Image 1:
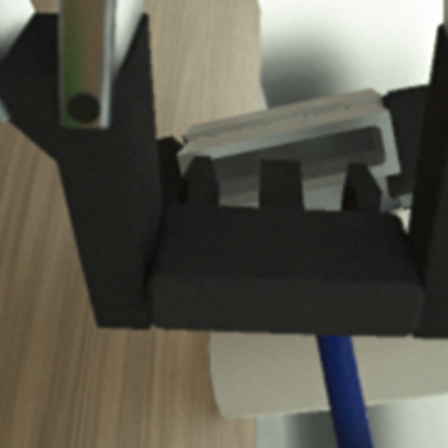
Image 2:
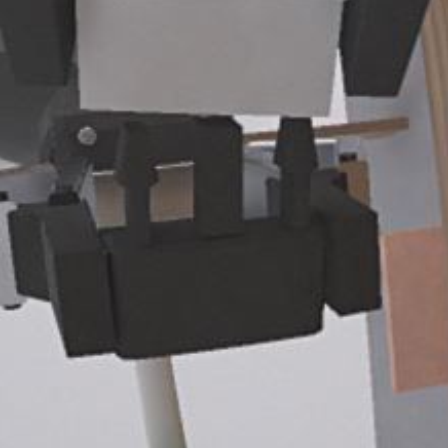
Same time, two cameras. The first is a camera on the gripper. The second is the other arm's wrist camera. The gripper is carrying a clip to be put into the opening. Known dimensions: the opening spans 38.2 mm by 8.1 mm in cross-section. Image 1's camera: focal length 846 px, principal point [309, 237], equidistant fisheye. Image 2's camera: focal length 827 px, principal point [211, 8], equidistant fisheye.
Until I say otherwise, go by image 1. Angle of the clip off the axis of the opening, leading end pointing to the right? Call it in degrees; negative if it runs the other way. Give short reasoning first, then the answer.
Leading end at [279, 175]
30 mm back along its center line: [283, 259]
If it were straight, that would be at [279, 206]
The difference has a component of 3.8 px to the right
At about 6.25 px/mm, that's 3.8 / 6.25 = 0.6 mm
Its tail end leans asin(0.6 / 30) = 1° that way, so its leading end points to the left
Answer: -1

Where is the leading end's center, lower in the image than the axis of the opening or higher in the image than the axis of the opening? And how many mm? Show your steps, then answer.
Leading end at [279, 175], opening at [289, 163]
Gap along the axis ≈ 4.4 mm
Pushed straight in, it lands at [279, 172]
Its miss has a component of 8.6 px toward the bottom of the picture
Scale that way ≈ 5.0 px/mm
Offset = 8.6 / 5.0 = 1.7 mm
Answer: Lower, 1.7 mm

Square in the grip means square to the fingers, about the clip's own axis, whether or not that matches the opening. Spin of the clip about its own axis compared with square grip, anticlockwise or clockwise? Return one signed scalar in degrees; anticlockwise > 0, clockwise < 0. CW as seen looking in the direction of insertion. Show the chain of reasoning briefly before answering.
Across its leading end, its midline runs from [192, 171] to [365, 179]
Square in the fingers, that would run from [192, 174] to [365, 176]
So it's rolled about 2° clockwise
Answer: -2

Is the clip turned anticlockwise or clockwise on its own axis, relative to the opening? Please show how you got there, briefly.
Across its leading end, its midline runs from [192, 171] to [365, 179]
Matched to the opening, that would run from [195, 192] to [364, 159]
So it's rolled about 15° clockwise
Answer: Clockwise

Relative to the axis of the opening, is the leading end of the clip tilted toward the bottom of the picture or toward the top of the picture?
Up

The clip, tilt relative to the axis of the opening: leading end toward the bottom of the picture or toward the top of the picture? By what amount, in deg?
Up, 17 degrees
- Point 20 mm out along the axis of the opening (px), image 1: [290, 180]
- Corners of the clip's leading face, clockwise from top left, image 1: [192, 155], [367, 163], [363, 195], [192, 188]
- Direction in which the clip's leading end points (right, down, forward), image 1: [-0.05, -0.51, 0.86]
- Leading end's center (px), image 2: [217, 120]
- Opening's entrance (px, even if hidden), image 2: [205, 95]
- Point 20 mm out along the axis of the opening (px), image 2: [202, 186]
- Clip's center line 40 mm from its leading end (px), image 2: [218, 319]
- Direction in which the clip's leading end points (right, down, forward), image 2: [0.00, -0.99, -0.12]
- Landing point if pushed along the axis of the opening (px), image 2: [218, 99]
